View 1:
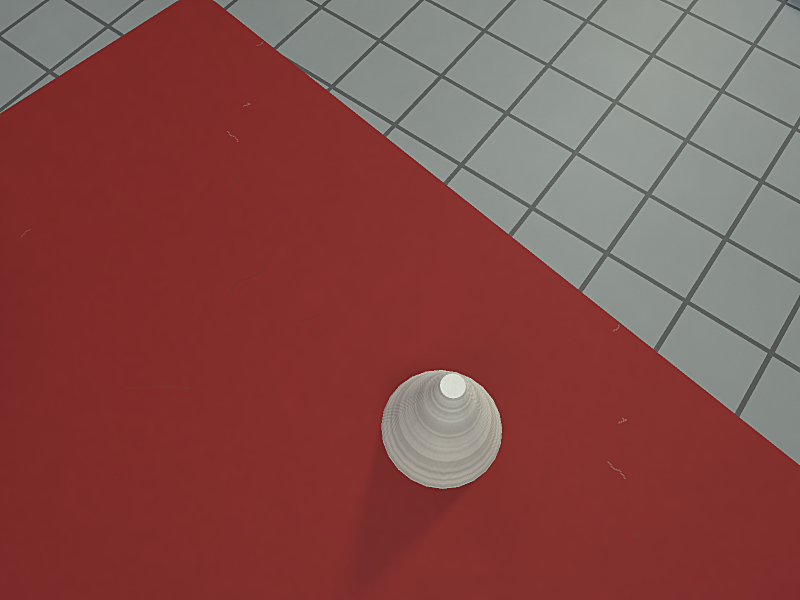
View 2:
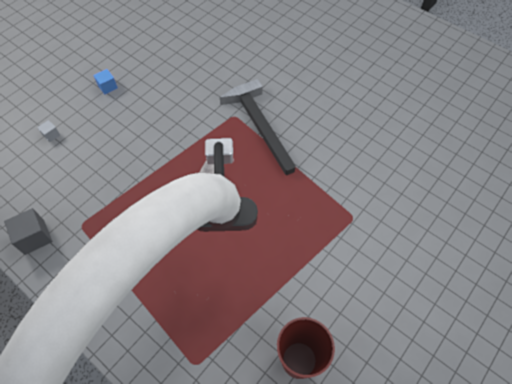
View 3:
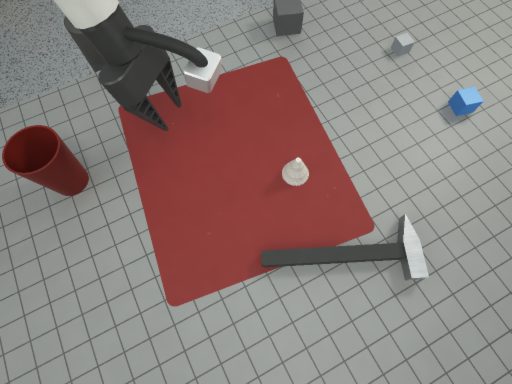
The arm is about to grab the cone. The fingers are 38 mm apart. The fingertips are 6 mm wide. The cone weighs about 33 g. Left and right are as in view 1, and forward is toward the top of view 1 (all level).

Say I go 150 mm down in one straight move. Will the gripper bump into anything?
Yes.
